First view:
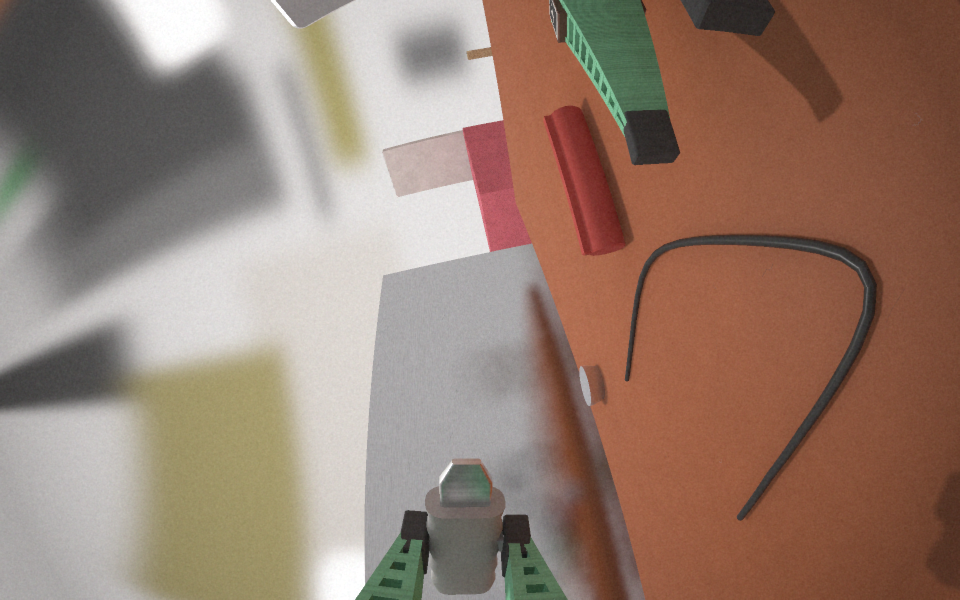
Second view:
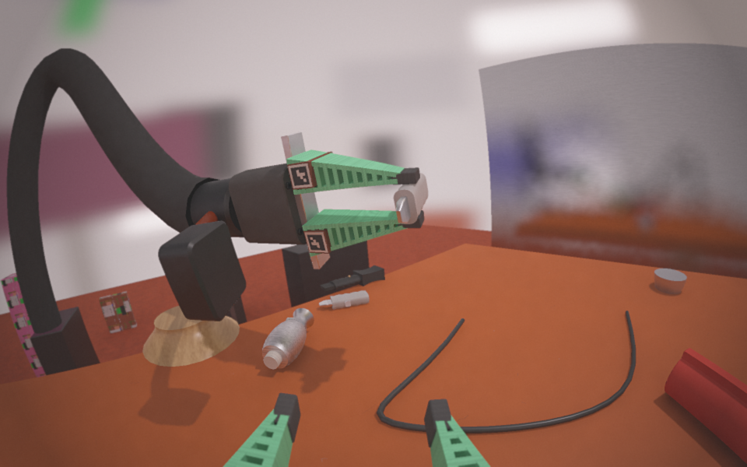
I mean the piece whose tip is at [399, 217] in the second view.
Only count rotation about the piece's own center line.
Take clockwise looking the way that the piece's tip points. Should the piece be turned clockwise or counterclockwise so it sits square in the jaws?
Counterclockwise
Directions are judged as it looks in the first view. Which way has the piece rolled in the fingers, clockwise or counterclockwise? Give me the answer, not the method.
Counterclockwise
